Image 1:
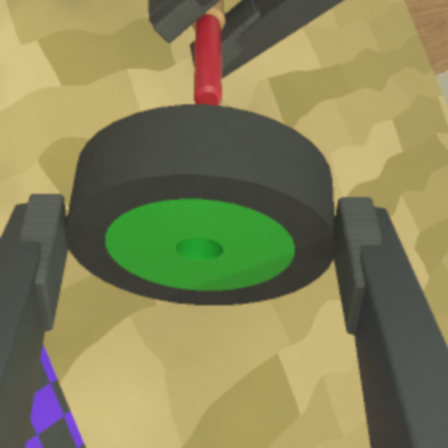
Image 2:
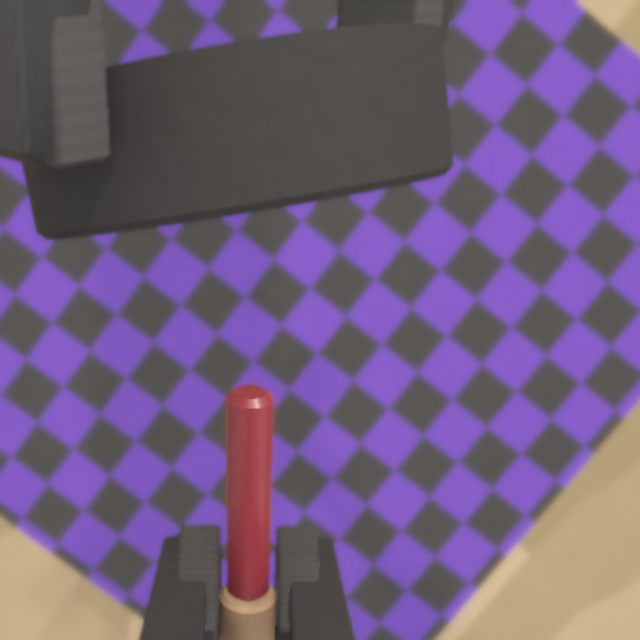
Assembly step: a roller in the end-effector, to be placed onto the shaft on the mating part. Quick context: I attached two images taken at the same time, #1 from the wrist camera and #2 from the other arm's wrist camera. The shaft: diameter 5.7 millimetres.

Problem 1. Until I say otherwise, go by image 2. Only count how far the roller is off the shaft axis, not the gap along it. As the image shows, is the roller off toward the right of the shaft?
No

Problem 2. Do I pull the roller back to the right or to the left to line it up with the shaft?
right

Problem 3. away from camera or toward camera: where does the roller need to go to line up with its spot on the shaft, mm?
toward camera, 1.7 mm

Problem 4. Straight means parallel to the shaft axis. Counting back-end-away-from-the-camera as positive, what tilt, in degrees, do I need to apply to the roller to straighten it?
-12 degrees

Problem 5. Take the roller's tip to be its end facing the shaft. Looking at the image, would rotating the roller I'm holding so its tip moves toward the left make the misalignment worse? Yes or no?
No
